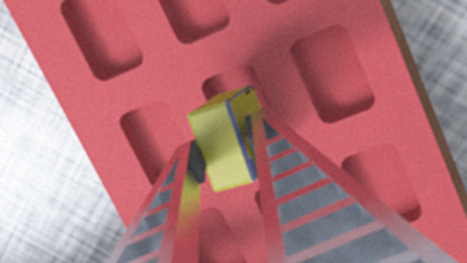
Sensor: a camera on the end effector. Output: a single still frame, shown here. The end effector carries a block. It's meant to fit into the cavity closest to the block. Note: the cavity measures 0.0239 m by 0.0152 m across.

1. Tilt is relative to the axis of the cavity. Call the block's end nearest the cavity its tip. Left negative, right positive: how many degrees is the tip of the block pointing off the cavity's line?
11°
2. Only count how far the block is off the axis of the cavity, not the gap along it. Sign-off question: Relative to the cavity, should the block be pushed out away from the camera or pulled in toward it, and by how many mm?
In toward the camera, 1 mm
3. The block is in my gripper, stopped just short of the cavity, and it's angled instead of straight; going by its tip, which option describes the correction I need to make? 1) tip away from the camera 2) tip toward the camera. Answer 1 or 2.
2
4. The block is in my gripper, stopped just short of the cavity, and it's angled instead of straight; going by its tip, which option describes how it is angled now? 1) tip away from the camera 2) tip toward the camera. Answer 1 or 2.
1
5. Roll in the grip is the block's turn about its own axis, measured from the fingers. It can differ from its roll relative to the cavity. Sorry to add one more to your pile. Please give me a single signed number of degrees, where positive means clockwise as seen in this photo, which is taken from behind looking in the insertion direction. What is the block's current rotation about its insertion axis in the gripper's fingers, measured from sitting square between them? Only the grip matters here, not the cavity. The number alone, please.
6
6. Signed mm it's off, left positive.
-2 mm
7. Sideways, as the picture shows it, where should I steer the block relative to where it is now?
Further left
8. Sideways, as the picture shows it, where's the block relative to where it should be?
Too far right
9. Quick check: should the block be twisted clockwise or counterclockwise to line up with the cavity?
counterclockwise
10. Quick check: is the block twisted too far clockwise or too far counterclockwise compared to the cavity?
clockwise
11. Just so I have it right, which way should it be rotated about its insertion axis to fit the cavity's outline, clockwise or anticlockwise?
Anticlockwise
